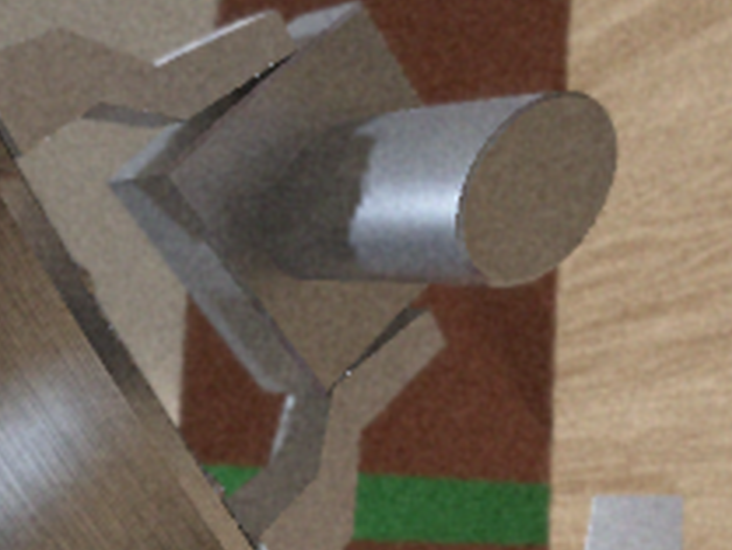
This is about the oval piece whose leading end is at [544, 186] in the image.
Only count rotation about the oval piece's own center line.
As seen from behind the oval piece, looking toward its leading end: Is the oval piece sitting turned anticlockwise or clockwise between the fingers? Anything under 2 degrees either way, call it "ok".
Clockwise
